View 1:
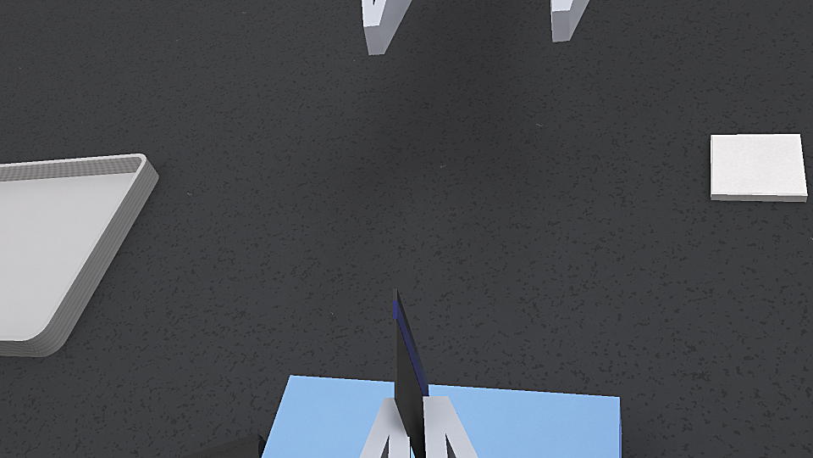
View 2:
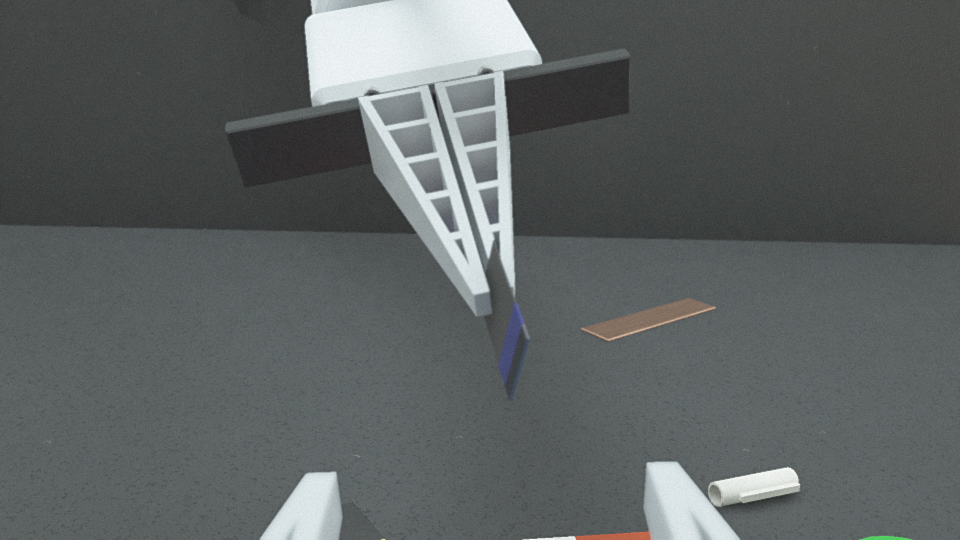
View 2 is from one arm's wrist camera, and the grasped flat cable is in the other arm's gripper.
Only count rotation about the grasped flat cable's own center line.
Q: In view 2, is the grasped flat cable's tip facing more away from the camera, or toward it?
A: toward
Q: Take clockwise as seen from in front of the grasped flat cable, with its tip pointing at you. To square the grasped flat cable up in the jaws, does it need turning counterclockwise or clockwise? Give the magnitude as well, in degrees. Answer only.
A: counterclockwise, 14.3 degrees
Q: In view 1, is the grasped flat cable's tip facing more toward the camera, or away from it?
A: away
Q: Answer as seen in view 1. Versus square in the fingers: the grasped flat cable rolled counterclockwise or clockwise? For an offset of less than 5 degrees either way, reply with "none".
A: counterclockwise
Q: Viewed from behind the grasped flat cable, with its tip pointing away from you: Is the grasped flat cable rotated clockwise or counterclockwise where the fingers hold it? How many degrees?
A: counterclockwise, 14.3 degrees
